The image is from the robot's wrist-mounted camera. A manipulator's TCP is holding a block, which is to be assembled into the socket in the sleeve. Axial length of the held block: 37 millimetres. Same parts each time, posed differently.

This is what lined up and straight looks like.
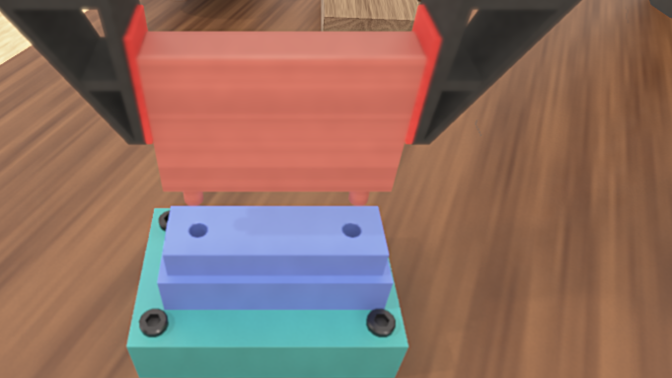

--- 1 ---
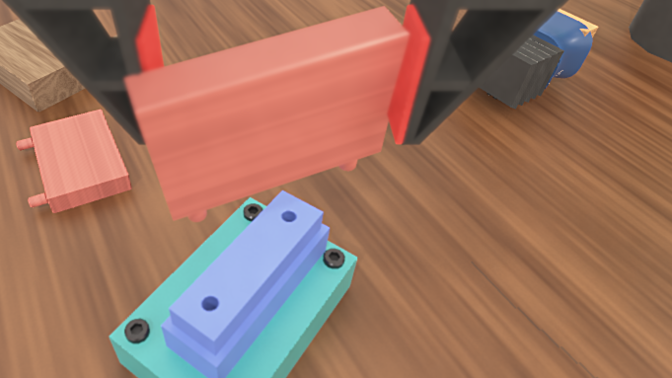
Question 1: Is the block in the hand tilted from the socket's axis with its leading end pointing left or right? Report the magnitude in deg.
right, 3°
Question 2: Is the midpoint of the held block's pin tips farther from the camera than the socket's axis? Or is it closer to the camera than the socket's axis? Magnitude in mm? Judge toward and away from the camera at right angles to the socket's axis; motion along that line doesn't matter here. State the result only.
closer, 3.4 mm
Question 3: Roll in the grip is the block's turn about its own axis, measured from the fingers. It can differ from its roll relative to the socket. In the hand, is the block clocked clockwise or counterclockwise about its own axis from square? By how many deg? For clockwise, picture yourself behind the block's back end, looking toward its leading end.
counterclockwise, 21°
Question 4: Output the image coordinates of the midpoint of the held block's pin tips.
[274, 189]

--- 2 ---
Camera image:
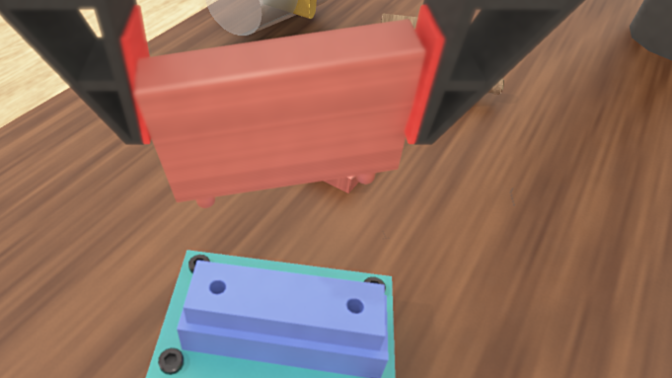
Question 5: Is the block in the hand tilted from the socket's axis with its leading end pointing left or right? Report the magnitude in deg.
right, 4°
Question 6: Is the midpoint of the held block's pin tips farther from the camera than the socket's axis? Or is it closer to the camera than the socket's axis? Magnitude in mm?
farther, 7.2 mm
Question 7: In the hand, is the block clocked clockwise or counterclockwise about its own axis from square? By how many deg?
counterclockwise, 7°
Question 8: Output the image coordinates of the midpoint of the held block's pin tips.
[285, 189]

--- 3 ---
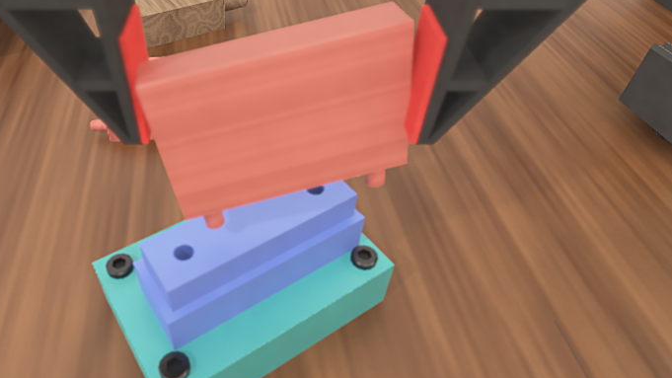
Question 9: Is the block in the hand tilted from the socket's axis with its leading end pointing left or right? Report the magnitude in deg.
right, 9°
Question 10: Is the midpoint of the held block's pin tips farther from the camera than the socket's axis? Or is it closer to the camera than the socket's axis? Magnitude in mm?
closer, 1.9 mm
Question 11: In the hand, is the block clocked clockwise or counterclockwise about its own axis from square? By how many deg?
counterclockwise, 12°
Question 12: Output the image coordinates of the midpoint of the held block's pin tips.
[296, 203]
